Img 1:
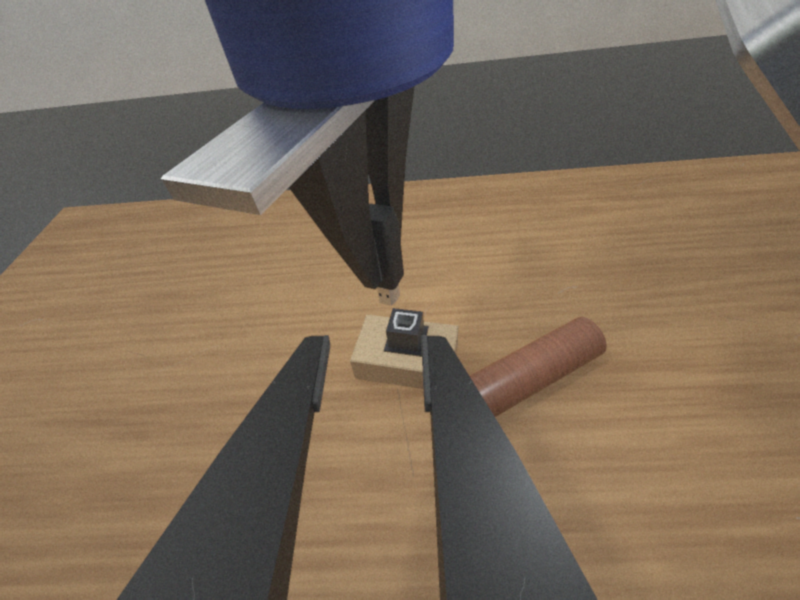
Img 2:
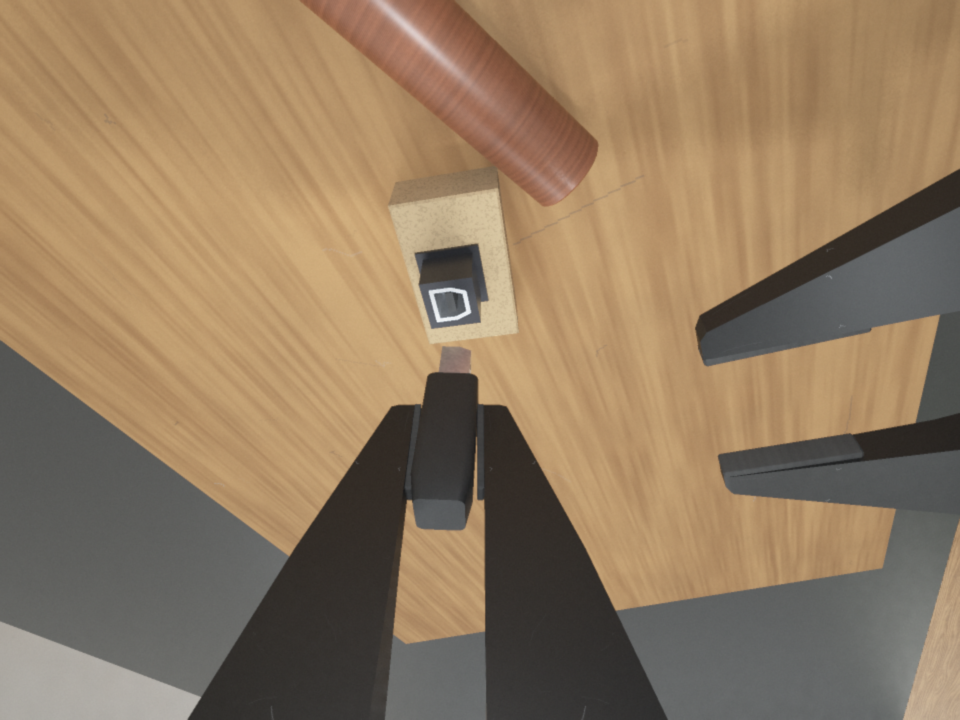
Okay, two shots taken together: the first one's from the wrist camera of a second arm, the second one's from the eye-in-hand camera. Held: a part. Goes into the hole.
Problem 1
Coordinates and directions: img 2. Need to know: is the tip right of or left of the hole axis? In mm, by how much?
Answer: right, 2.7 mm
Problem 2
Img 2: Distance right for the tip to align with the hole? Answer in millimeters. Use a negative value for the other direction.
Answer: -2.7
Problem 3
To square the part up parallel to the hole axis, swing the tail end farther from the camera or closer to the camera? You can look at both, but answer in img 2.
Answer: closer
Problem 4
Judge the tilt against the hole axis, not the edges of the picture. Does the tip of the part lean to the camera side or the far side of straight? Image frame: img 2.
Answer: It leans to the camera side, by 2°.
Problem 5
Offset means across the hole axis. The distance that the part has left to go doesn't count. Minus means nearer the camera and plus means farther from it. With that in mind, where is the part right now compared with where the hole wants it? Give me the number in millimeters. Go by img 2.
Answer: +5.2 mm
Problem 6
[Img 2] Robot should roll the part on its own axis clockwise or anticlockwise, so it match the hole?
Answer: anticlockwise
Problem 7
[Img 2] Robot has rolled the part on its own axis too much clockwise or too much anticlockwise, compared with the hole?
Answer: clockwise
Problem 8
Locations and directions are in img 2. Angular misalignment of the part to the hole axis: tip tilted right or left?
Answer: right
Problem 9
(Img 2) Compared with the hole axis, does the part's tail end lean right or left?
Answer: left
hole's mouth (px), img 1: [404, 321]
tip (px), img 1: [388, 299]
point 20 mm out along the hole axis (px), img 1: [401, 292]
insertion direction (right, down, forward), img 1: [0.08, 0.67, 0.74]
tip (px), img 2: [457, 357]
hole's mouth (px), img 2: [450, 304]
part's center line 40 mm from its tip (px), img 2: [442, 492]
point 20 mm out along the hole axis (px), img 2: [446, 351]
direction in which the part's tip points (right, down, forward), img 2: [0.04, -0.68, 0.73]
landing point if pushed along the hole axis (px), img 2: [459, 320]
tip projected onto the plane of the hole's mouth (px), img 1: [392, 321]
